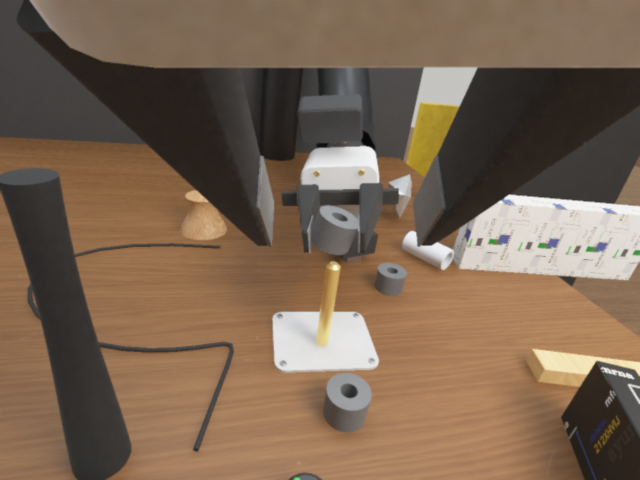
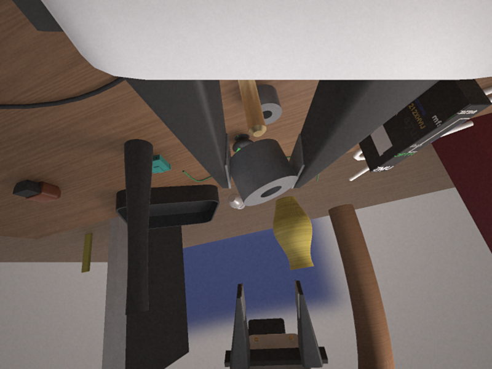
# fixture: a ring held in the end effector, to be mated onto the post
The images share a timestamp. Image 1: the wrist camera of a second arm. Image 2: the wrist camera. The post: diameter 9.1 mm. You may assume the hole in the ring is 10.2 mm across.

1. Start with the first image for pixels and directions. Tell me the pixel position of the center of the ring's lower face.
[328, 242]
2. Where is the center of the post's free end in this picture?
[333, 263]
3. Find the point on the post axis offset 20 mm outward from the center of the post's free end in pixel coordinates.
[337, 235]
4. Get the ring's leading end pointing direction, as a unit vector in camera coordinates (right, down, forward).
[-0.35, 0.81, 0.47]
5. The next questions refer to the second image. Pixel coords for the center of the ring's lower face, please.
[253, 156]
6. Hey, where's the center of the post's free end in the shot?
[258, 133]
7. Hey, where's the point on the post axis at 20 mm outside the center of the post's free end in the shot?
[266, 169]
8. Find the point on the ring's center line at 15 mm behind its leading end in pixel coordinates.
[267, 183]
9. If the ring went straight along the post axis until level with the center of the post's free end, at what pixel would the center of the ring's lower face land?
[248, 132]
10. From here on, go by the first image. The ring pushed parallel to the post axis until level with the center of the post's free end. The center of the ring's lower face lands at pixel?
[326, 260]
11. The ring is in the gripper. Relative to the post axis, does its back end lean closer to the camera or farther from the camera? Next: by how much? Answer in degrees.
Closer, 1 deg
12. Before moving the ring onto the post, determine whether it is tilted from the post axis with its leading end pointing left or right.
Left
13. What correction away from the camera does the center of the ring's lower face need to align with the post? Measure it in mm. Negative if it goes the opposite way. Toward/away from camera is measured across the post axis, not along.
-2.1
